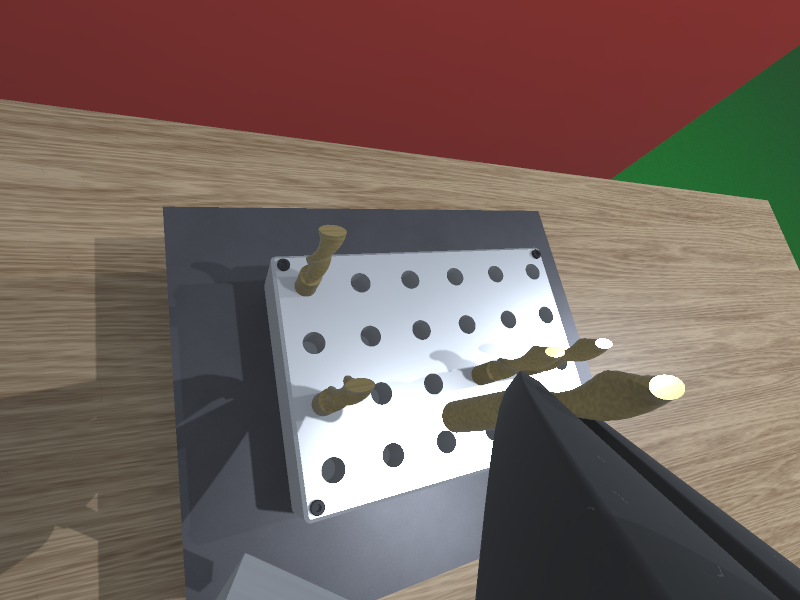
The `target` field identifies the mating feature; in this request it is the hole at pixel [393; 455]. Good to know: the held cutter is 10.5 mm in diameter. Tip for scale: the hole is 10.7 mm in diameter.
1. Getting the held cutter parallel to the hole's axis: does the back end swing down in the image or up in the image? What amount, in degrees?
up, 1°

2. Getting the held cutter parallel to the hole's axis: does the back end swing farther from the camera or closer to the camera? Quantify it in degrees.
closer, 2°

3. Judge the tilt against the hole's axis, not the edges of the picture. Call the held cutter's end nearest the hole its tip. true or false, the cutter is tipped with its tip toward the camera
true

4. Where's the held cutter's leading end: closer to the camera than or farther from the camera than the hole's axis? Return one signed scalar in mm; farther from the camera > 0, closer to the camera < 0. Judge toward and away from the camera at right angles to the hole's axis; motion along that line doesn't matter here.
0.2

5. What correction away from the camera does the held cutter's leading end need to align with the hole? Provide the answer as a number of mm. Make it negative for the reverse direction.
-0.2
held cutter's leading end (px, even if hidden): (453, 417)
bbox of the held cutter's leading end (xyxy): [443, 404, 464, 429]
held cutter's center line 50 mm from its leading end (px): (559, 402)
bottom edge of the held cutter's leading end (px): (455, 429)
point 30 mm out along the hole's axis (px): (420, 454)
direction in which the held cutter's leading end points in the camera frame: [-0.41, 0.31, 0.86]
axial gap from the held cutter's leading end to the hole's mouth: 61.1 mm
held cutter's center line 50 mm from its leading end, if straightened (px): (552, 400)
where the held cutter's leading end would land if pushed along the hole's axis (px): (391, 427)
